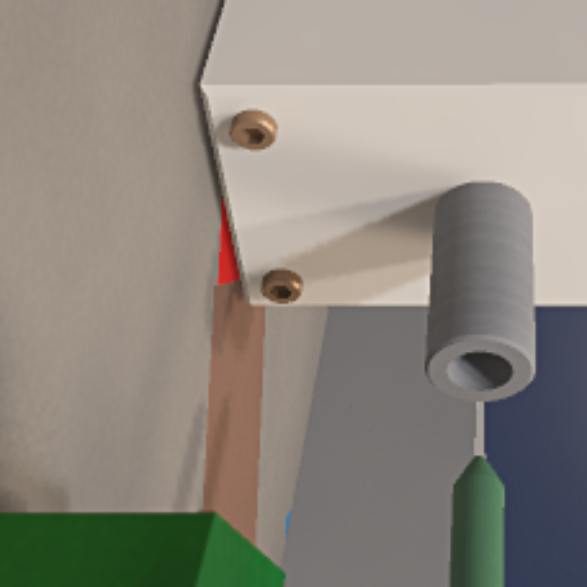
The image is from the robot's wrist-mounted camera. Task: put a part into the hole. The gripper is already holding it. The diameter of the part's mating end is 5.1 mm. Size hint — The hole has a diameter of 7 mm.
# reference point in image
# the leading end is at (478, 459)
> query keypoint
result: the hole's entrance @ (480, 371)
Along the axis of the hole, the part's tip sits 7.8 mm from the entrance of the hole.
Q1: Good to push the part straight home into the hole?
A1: No. Shift the part 3.4 mm toward the camera. Then guide it straight in.
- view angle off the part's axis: 60°
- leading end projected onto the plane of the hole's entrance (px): (480, 390)
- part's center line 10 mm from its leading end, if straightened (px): (476, 558)
